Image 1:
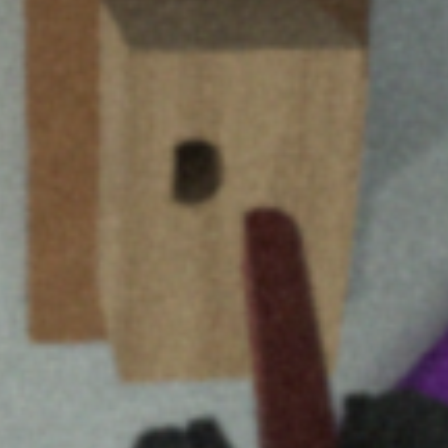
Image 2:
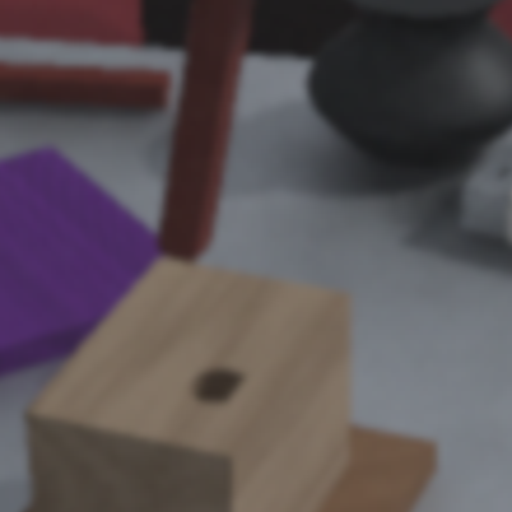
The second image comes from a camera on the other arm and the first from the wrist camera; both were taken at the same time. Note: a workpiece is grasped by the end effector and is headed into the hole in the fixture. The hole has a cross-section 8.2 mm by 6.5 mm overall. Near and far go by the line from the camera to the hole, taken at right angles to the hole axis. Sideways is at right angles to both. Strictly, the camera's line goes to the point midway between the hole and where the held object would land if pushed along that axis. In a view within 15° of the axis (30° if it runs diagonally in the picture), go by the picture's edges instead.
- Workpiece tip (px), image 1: (263, 240)
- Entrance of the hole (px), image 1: (193, 172)
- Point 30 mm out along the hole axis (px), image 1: (252, 291)
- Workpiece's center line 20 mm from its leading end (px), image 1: (280, 354)
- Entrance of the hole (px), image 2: (218, 385)
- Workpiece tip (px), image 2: (187, 247)
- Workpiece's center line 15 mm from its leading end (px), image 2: (205, 136)
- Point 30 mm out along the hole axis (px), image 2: (213, 172)
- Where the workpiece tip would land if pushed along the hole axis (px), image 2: (191, 380)
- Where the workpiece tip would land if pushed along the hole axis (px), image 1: (225, 171)
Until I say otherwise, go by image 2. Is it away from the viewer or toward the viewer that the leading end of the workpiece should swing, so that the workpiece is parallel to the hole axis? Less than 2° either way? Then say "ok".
ok
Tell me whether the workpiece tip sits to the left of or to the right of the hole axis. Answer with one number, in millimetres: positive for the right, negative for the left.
-3.5
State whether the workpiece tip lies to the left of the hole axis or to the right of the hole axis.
Left
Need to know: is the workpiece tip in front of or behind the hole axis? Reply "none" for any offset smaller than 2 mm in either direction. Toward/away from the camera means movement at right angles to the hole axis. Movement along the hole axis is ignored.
none
